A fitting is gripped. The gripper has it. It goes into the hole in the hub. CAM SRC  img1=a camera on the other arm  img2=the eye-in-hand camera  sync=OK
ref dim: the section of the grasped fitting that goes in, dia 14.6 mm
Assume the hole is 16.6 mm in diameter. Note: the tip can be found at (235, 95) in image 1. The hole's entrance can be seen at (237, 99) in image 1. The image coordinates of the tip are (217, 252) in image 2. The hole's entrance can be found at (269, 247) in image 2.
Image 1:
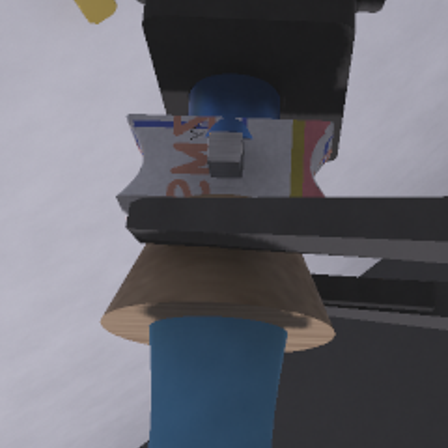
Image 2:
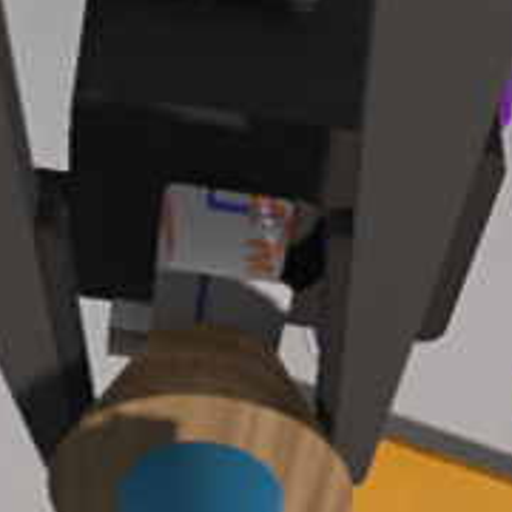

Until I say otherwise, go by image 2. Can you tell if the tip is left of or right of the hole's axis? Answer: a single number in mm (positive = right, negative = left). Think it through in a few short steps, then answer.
Tip at (217, 252), hole at (269, 247)
Gap along the axis ≈ 2.5 mm
Pushed straight in, it lands at (217, 238)
Its miss has a component of 52.4 px left
Scale that way ≈ 8.01 px/mm
Offset = 52.4 / 8.01 = 6.5 mm
=> -6.5

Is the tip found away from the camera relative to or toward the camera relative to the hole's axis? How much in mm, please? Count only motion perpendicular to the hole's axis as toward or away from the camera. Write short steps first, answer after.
Image 2: tip at (217, 252), hole at (269, 247)
Image 1: tip at (235, 95), hole at (237, 99)
Let g be the gap along the axis, d the offset away from image 2's camera, and s the offset to the right in image 2
s ≈ -6.5 mm
In image 2 it looks 0.8 mm out along the axis: 0.67 g + 0.74 d + 0.02 s = 0.8
In image 1 it looks -0.3 mm across the axis (right is positive): -0.98 d + 0.19 s = -0.3
Solving: g = 2.4 mm, d = -1.0 mm
=> toward, 1.0 mm

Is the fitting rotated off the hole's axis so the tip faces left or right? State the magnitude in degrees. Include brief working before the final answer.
Tip at (217, 252)
30 mm back along its center line: (204, 441)
If it were straight, that would be at (206, 441)
The difference has a component of 2.3 px left
At about 8.92 px/mm, that's 2.3 / 8.92 = 0.3 mm
Its rear end leans asin(0.3 / 30) = 1° that way, so its tip points right
=> right, 1°

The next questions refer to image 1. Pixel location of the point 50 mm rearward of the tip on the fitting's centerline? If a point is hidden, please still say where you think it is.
(212, 416)

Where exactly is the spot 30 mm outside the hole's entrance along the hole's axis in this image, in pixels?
(225, 271)

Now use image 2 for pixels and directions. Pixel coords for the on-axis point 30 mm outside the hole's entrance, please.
(265, 432)

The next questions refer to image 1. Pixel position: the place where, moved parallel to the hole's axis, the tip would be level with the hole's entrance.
(236, 81)
